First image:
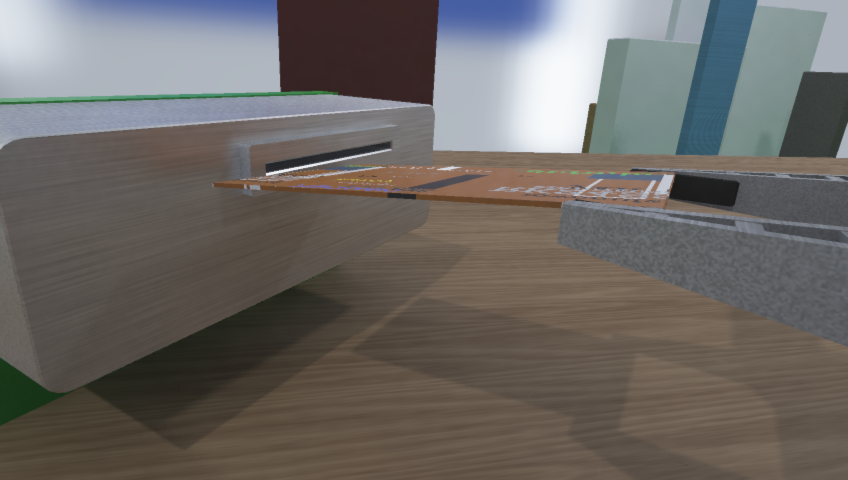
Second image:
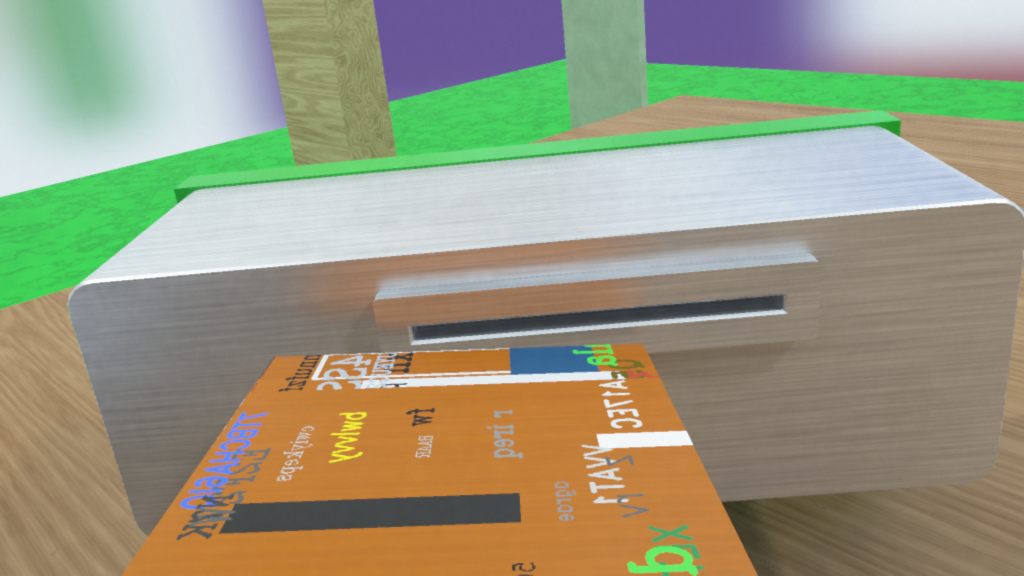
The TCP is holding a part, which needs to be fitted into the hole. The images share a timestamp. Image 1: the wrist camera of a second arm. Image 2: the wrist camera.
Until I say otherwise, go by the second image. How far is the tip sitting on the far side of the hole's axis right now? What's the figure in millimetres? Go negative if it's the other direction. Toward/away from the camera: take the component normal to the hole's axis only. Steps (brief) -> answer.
The second image: tip at (459, 352), hole at (596, 319)
The first image: tip at (299, 173), hole at (339, 155)
Let g be the gap along the axis, d the offset away from the second image's camera, and s the offset to the right in the second image
s ≈ -20.3 mm
In the second image it looks 1.3 mm out along the axis: 0.42 g + 0.89 d + 0.17 s = 1.3
In the first image it looks -9.3 mm out along the axis: 0.78 g + 0.09 d + 0.62 s = -9.3
Solving: g = 3.8 mm, d = 3.5 mm
Final answer: 3.5
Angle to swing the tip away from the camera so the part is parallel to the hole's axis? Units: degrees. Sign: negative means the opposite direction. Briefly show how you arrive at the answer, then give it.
If it were straight, the part would be seen about 27° from end-on
It's seen about 20° from end-on
Its tail end leans 27 - 20 = 7° toward the camera, so its tip points away from the camera
Final answer: -7
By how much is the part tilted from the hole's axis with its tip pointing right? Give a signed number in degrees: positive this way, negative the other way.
-2
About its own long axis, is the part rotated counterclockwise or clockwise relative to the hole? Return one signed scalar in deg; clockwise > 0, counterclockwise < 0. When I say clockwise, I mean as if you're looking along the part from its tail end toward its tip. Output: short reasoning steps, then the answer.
Across its tip, its midline runs from (284, 358) to (633, 346)
Matched to the hole, that would run from (285, 370) to (632, 334)
So it's rolled about 4° clockwise
Final answer: 4
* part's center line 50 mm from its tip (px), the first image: (481, 180)
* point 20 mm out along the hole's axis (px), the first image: (396, 165)
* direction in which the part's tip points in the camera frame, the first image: [-0.89, -0.09, 0.46]
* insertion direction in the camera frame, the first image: [-0.86, -0.21, 0.46]
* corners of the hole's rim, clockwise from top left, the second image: (411, 327), (784, 296), (783, 310), (413, 342)
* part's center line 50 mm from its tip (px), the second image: (438, 535)
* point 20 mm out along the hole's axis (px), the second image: (607, 384)
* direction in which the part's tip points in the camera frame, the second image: [-0.02, -0.27, 0.96]
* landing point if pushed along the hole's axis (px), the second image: (460, 341)
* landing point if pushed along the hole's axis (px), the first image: (288, 171)
